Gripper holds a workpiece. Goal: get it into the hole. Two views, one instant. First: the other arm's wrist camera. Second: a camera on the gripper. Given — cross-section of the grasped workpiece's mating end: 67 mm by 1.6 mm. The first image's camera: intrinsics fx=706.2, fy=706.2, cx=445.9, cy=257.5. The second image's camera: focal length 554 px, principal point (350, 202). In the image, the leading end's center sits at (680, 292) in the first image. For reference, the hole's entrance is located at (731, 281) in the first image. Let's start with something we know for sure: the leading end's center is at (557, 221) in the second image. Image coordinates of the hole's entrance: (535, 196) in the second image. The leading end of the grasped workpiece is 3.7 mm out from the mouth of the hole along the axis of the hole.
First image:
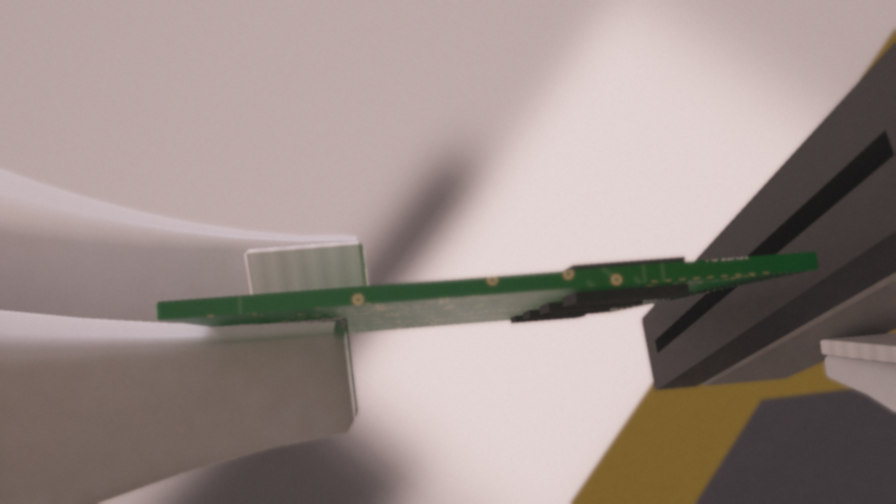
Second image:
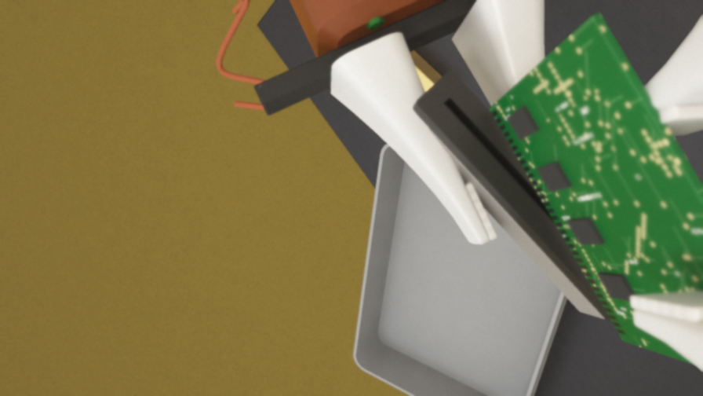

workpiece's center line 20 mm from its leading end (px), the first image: (534, 303)
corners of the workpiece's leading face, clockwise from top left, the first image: (614, 303), (809, 253), (812, 270), (615, 312)
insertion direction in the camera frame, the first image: [1.00, -0.08, 0.03]
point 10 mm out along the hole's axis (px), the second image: (550, 192)
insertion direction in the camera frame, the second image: [-0.04, 0.06, 1.00]
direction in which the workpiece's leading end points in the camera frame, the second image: [-0.02, 0.08, 1.00]
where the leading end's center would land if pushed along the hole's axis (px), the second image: (551, 222)
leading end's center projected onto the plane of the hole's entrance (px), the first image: (706, 290)

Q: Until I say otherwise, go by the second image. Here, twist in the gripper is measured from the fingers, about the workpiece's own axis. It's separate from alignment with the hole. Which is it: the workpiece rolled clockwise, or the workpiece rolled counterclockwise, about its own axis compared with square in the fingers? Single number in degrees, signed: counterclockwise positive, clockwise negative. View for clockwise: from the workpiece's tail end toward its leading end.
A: 25.1

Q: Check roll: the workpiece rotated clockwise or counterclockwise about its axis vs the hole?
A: clockwise

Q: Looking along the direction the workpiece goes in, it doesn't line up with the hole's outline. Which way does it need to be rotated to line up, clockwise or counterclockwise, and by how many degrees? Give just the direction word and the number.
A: counterclockwise 13.5

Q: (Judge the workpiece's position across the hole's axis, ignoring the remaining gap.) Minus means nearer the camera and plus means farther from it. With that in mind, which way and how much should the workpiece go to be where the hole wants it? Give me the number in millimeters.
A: -3.3 mm

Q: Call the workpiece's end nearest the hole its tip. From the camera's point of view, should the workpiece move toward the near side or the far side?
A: Toward the near side.

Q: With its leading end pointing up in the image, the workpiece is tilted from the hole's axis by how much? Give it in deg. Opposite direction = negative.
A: -0.9

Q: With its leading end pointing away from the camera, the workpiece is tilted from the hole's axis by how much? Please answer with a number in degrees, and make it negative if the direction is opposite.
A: 0.7

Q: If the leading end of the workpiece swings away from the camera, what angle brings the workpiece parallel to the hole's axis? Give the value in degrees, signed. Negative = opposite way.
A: -0.7

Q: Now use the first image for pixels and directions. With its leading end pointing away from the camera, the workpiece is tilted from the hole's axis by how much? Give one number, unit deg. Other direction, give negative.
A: 1.1
